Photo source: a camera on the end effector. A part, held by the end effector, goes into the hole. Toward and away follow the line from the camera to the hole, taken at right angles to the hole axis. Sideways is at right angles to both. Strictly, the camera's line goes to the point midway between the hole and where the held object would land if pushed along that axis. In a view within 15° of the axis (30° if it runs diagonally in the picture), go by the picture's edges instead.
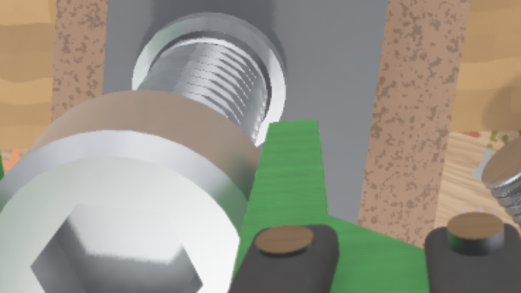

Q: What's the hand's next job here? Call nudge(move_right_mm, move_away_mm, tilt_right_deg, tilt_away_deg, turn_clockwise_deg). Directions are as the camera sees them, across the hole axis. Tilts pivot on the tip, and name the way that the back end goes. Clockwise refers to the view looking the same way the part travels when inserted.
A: nudge(-0.1, 0.1, 0, 0, 0)
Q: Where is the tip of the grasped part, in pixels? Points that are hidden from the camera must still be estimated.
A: [208, 92]
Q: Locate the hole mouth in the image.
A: [209, 90]
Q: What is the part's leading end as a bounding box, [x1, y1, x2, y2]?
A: [152, 39, 263, 144]
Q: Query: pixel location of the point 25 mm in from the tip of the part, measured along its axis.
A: [178, 153]
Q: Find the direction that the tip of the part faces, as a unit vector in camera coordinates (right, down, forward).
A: [-0.03, -0.26, 0.96]
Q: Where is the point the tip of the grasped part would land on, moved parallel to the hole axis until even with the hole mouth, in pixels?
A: [209, 90]
